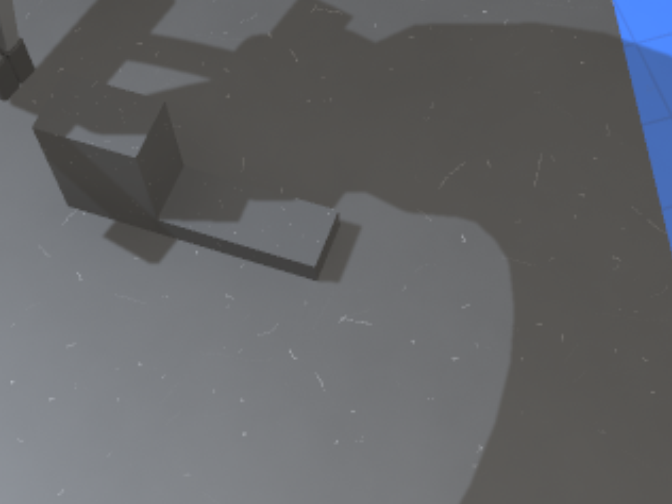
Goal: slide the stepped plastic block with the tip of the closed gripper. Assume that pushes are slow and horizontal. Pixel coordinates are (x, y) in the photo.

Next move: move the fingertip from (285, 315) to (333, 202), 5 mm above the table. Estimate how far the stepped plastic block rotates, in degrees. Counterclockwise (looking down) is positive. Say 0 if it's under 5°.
30
